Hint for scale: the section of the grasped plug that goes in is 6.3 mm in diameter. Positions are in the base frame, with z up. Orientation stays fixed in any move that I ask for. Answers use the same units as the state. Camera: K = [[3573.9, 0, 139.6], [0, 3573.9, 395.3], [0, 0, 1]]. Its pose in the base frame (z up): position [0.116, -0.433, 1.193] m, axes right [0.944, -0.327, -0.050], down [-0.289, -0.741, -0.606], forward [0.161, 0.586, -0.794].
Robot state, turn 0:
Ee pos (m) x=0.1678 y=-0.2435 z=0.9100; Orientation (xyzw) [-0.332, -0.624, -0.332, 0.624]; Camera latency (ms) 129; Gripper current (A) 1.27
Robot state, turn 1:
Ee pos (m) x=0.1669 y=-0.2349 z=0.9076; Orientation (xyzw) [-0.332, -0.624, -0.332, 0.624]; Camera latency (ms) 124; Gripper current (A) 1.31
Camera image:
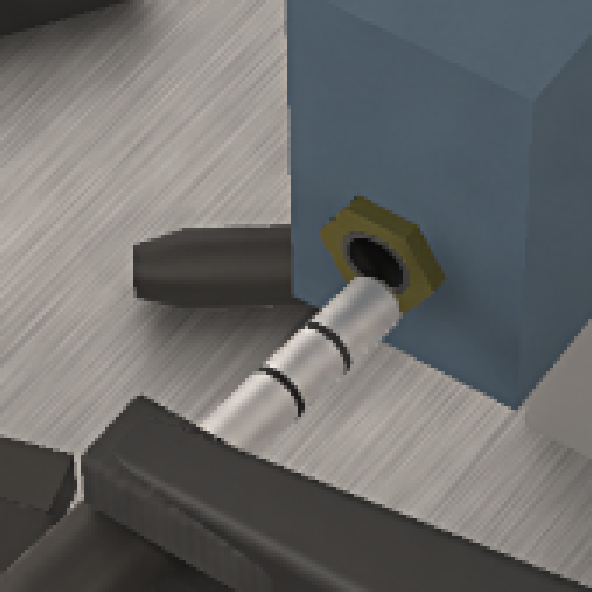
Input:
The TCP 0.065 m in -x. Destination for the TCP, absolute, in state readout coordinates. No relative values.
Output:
x=0.1019 y=-0.2349 z=0.9076
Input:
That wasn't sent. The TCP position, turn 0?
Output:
x=0.1678 y=-0.2435 z=0.9100
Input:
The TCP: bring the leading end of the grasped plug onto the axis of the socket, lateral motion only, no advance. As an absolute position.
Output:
x=0.1651 y=-0.2324 z=0.9073
